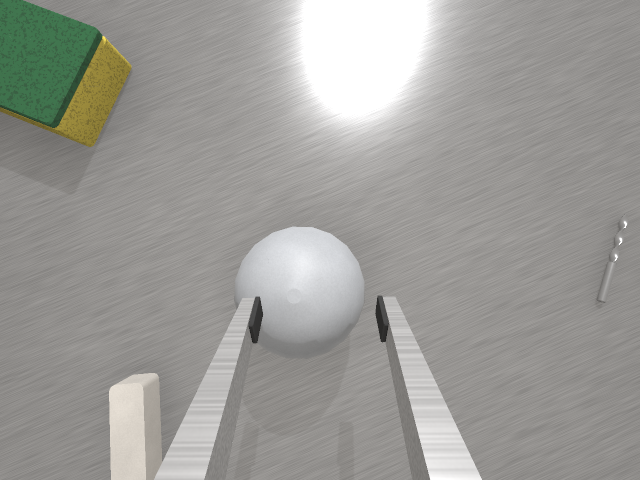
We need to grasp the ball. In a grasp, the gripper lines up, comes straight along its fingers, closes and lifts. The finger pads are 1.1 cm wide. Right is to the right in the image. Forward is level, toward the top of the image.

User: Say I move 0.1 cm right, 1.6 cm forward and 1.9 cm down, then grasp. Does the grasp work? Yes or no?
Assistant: No
